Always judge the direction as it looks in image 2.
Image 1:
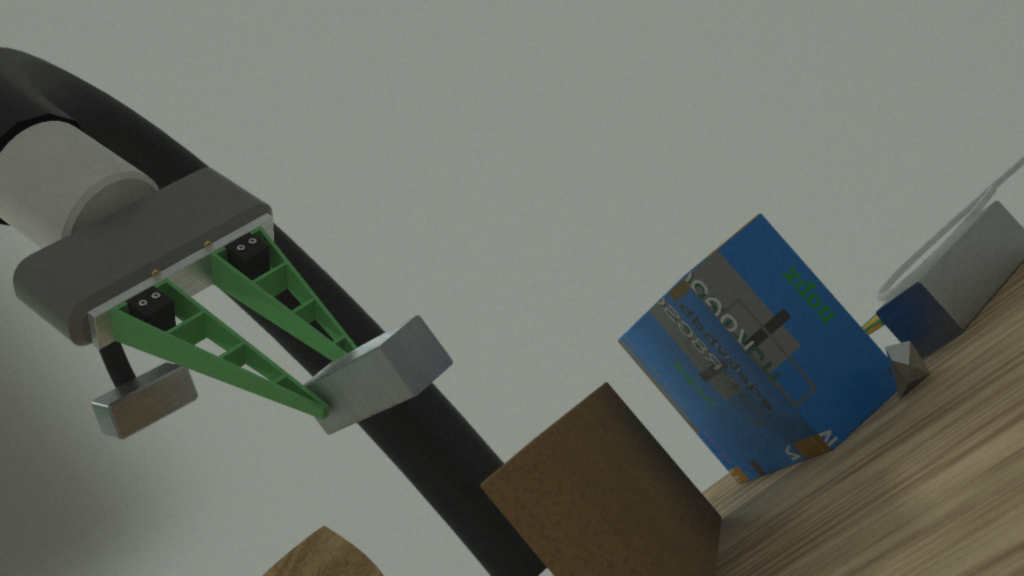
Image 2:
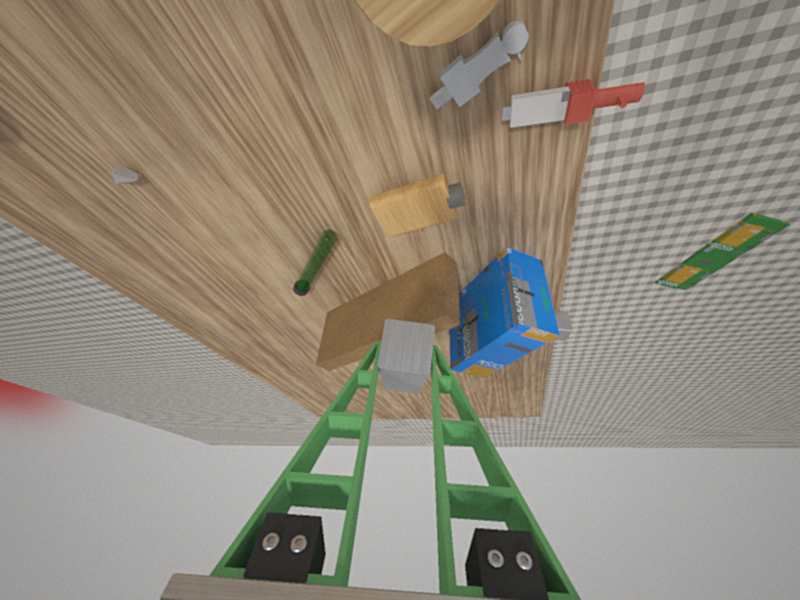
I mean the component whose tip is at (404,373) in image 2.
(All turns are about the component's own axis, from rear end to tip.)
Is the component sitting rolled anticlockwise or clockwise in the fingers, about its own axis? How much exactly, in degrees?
clockwise, 4 degrees
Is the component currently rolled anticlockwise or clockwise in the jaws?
clockwise
